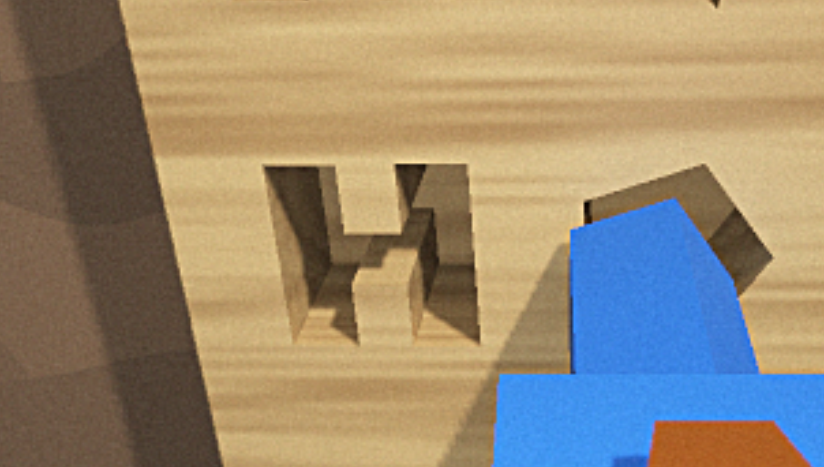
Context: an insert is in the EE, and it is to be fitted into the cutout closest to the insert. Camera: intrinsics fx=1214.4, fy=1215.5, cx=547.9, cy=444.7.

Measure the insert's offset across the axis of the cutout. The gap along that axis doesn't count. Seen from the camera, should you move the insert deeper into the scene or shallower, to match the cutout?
Shallower
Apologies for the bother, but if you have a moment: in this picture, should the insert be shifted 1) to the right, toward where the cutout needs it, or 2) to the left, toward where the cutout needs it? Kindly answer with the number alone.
1
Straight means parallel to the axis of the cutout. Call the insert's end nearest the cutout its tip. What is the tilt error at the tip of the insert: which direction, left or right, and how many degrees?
Left, 4°
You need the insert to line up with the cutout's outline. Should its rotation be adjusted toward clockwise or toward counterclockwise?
It should be adjusted toward counterclockwise.
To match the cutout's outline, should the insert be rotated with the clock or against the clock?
against
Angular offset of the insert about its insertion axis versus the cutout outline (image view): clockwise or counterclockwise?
clockwise
